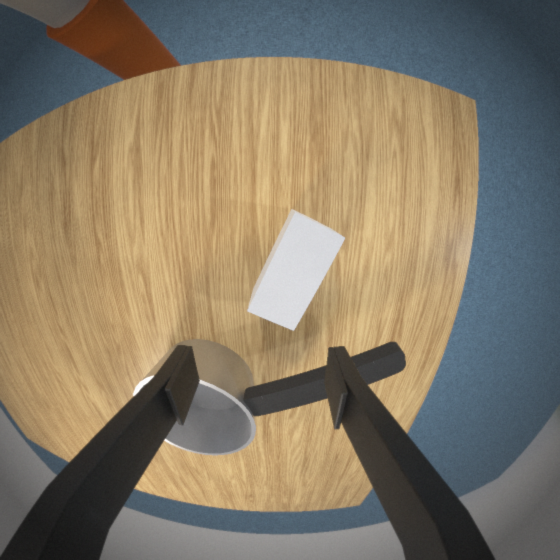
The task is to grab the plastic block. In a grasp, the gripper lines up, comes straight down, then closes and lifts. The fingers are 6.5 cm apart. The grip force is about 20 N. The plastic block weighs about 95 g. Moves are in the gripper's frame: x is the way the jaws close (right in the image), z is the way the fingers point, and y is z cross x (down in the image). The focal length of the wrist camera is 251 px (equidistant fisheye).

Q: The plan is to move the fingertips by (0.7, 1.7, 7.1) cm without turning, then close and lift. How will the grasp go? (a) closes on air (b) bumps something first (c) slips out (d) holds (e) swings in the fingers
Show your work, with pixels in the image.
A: Open fingertips: (234, 325) and (318, 325)
Their height above the table: 2.4 cm
Way in: clear.
The fingers overlap it by 1.7 cm from their tips.
They meet a corner or a slope.
That's too steep for friction to hold.
Answer: c
